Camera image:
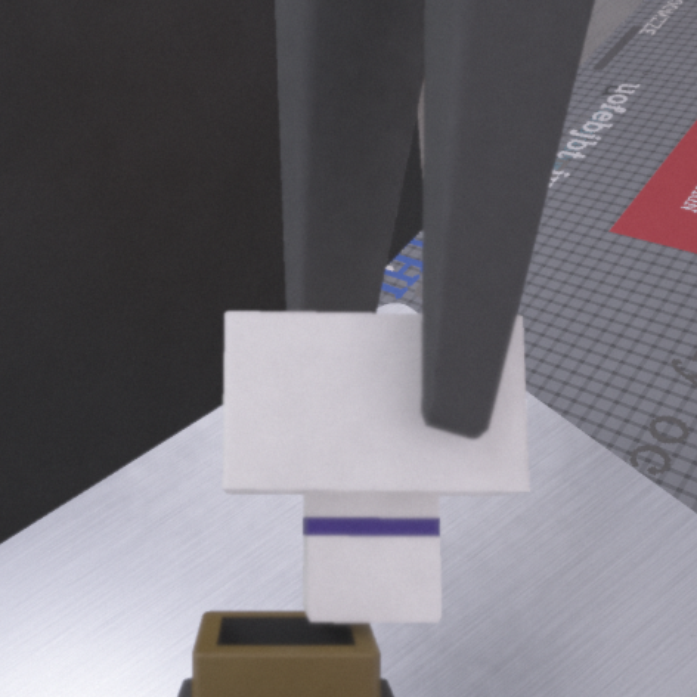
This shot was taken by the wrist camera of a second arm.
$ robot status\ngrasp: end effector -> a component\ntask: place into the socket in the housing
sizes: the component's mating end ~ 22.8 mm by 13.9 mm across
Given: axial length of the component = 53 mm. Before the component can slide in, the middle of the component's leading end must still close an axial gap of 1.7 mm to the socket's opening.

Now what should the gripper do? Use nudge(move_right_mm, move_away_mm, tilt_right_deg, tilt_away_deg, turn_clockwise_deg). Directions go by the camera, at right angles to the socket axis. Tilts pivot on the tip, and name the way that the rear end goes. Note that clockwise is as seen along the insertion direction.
nudge(-14.8, -2.9, 0, -12, 1)

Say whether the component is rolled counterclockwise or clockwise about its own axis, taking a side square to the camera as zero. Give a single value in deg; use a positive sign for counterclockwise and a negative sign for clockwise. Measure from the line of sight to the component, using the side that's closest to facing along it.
8

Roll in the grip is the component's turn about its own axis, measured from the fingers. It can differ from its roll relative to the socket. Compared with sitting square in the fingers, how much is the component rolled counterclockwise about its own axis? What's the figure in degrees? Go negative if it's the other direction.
-31

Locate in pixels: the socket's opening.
(285, 630)

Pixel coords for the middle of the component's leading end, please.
(369, 617)

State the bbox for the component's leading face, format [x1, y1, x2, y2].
[306, 613, 438, 622]

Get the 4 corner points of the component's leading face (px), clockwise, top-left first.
(306, 613), (422, 613), (438, 622), (310, 621)

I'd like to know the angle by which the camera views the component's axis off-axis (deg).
84°

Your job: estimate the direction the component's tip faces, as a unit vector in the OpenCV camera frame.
[-0.01, 0.99, -0.15]

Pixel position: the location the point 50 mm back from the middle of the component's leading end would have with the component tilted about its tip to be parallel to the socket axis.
(371, 336)

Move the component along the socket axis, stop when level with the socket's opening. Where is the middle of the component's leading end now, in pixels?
(369, 627)
